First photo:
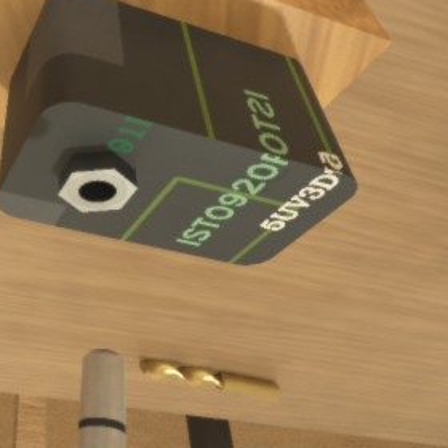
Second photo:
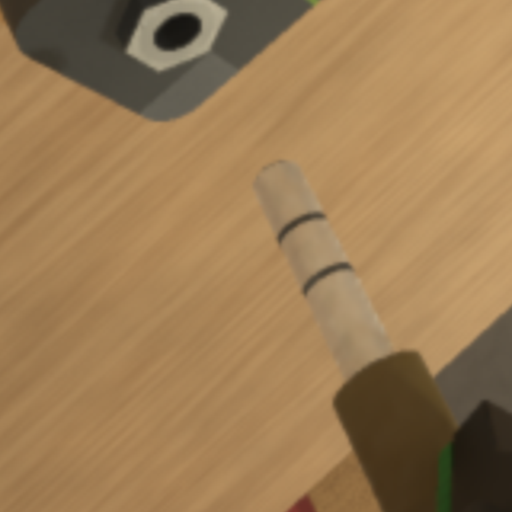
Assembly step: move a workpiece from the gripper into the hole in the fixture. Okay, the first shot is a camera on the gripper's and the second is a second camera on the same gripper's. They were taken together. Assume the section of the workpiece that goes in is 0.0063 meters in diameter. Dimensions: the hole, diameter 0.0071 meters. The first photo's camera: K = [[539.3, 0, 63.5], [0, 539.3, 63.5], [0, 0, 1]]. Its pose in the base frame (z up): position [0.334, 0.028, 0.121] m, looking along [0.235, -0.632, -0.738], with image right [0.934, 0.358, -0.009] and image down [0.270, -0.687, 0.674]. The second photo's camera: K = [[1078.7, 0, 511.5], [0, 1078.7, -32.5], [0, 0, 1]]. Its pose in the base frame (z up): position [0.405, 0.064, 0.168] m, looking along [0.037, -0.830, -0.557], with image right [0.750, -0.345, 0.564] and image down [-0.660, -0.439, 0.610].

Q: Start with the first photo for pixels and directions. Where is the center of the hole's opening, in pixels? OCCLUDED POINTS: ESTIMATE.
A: [97, 191]
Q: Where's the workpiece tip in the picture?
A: [103, 354]
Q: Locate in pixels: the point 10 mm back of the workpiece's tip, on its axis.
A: [101, 433]
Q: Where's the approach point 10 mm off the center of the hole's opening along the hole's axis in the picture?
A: [99, 241]
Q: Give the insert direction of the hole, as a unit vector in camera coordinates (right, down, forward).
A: [0.01, -0.67, 0.74]
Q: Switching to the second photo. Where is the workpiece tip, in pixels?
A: [273, 172]
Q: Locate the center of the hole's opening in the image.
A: [177, 31]
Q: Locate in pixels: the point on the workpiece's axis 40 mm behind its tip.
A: [418, 463]
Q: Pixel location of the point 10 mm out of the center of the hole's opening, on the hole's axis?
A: [207, 79]
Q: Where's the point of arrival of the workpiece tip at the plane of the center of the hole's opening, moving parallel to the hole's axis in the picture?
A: [188, 33]
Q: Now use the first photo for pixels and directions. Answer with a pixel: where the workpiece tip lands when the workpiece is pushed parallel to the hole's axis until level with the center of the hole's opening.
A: [97, 196]
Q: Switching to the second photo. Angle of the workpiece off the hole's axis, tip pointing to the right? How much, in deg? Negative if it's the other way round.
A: 4
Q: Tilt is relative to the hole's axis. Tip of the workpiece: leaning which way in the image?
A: Right
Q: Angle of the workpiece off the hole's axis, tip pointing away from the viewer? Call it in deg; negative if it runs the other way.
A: -2
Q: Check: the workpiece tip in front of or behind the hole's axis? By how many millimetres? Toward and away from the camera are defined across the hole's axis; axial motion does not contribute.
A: behind, 1.3 mm
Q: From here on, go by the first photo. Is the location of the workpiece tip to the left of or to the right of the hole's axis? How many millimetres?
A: left, 0.1 mm
